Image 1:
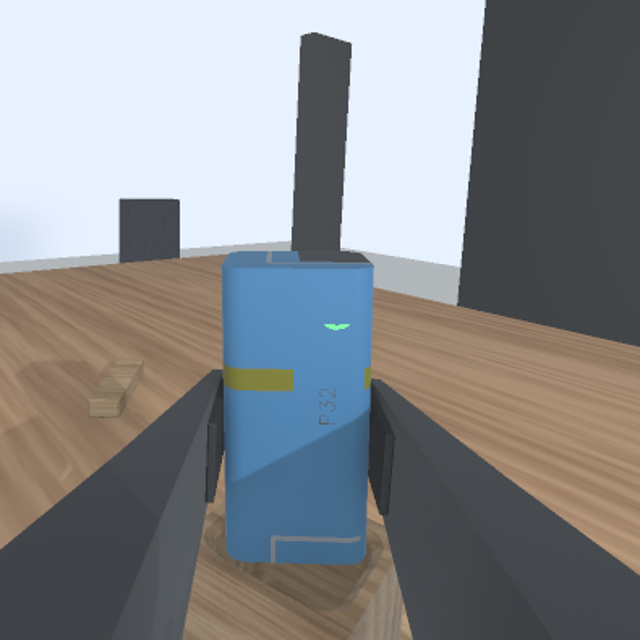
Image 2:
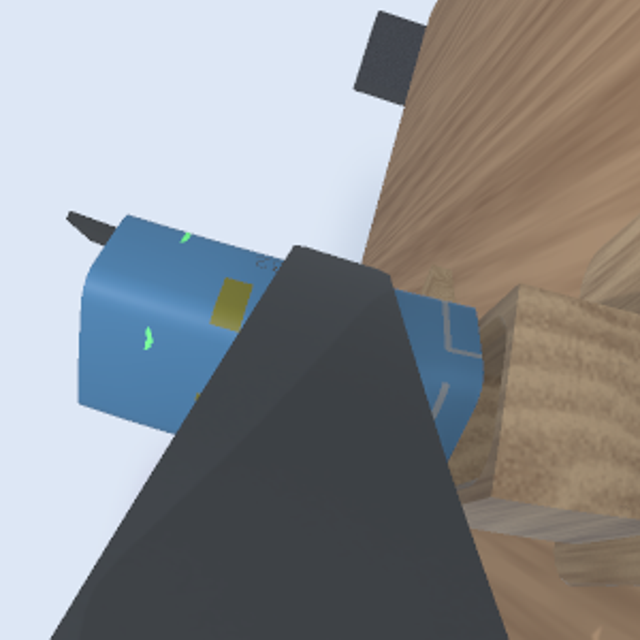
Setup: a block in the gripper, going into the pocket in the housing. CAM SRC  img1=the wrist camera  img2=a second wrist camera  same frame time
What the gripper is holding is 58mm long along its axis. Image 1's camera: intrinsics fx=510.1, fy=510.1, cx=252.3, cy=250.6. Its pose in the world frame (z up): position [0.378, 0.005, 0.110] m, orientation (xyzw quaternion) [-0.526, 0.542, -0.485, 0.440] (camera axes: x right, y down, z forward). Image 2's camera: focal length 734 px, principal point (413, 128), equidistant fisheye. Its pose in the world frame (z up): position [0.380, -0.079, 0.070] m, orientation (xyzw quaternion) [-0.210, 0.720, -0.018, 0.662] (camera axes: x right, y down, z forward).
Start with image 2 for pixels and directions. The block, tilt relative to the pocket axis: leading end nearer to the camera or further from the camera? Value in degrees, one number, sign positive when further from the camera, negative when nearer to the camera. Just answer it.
-1

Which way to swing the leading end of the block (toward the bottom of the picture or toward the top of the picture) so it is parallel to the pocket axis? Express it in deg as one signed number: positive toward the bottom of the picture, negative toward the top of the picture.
+2

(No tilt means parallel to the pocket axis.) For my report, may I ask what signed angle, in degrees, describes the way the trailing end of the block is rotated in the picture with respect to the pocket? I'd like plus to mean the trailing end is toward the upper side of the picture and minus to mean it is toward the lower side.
-2°

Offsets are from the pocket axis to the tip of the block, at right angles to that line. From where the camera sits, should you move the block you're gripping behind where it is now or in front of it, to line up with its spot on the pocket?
In front

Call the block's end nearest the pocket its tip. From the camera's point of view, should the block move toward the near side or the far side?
Toward the near side.

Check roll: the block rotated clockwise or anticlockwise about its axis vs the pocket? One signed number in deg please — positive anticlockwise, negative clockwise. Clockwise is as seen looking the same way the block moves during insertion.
+32
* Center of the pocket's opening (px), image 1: (293, 539)
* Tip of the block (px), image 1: (294, 525)
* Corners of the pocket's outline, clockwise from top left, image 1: (204, 539), (265, 487), (381, 538), (332, 611)
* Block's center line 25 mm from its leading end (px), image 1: (294, 415)
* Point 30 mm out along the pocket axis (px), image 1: (300, 404)
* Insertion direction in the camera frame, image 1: [-0.03, 0.99, 0.14]
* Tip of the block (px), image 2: (450, 402)
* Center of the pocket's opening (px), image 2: (460, 413)
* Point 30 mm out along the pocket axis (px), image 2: (278, 365)
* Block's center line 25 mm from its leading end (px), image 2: (299, 367)
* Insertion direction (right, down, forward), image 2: [0.94, 0.30, 0.12]
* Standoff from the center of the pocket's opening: 2 mm
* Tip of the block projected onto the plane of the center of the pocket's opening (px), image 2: (460, 404)
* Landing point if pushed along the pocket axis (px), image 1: (293, 532)

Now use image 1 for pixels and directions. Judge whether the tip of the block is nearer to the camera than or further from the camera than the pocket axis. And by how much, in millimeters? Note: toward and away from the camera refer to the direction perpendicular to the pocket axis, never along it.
2 mm further

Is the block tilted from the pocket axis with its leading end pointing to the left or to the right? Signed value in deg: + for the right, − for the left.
+2

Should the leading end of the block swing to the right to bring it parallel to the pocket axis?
No
